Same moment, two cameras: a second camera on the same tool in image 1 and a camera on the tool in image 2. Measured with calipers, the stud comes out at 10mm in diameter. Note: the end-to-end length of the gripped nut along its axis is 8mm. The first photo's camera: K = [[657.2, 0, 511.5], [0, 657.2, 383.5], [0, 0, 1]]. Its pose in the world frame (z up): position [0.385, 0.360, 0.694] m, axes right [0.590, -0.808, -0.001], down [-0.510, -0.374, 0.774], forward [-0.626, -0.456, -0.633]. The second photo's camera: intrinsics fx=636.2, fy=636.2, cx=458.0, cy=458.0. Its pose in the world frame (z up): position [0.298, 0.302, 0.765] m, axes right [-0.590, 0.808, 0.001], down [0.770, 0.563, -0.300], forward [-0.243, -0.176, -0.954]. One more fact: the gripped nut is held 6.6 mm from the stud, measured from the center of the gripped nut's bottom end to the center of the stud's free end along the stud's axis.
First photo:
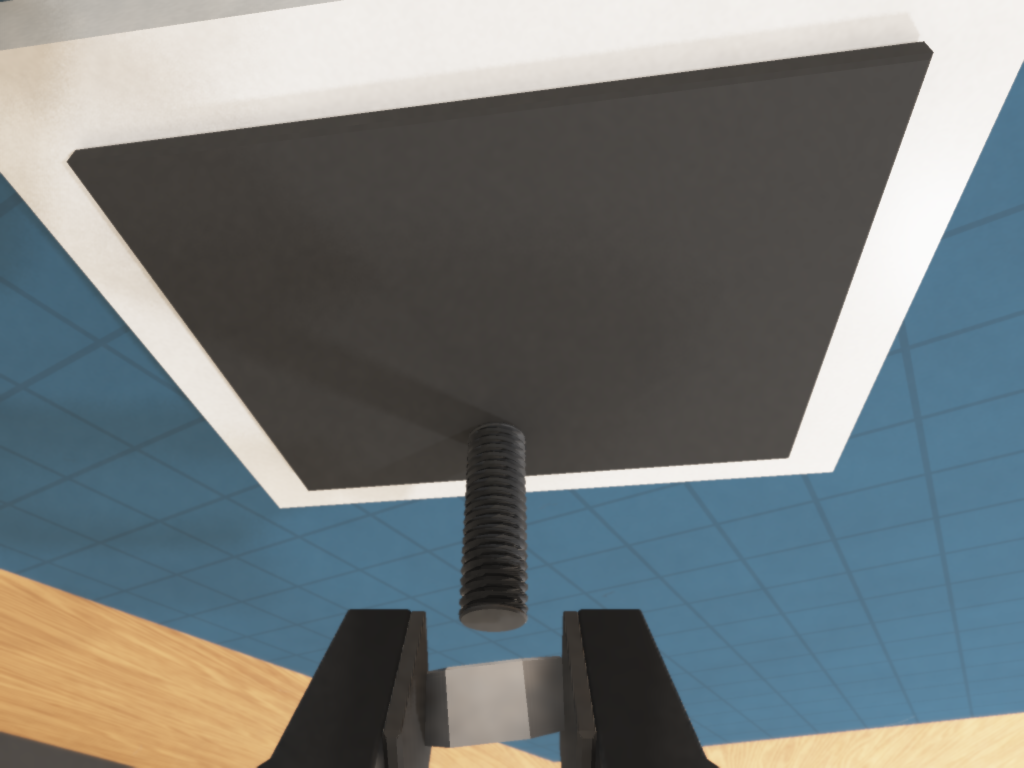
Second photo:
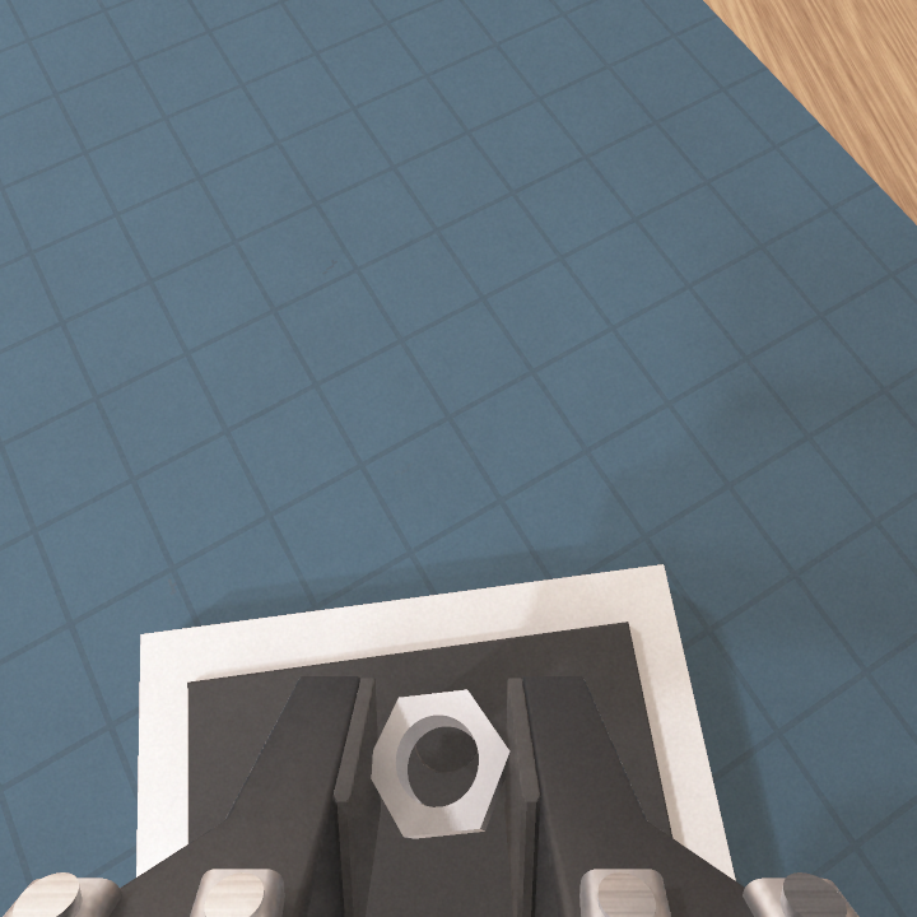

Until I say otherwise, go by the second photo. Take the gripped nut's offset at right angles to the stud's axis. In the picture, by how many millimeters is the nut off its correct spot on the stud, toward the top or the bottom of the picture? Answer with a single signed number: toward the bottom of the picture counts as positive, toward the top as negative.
+3 mm
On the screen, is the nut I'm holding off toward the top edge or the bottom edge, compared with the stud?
bottom
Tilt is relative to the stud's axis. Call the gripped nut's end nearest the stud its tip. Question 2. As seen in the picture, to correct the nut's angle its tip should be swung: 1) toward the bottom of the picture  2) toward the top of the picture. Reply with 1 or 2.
2
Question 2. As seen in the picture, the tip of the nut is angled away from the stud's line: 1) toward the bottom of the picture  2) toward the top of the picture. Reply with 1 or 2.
1
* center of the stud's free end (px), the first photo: (493, 621)
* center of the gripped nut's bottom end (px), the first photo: (491, 663)
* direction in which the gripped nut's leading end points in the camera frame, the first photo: [-0.11, -0.91, 0.41]
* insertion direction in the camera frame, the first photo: [0.00, -0.77, 0.63]
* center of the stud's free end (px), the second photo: (446, 738)
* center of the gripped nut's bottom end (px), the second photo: (445, 767)
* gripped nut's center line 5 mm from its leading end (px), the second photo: (440, 763)
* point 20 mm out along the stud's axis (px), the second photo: (443, 758)
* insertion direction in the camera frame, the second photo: [0.00, 0.30, 0.95]
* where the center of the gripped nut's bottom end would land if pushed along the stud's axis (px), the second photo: (446, 760)
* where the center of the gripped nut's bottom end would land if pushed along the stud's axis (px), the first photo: (492, 613)
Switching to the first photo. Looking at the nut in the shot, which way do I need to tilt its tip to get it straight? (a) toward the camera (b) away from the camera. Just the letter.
b
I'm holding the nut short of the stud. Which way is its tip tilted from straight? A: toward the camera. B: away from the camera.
A
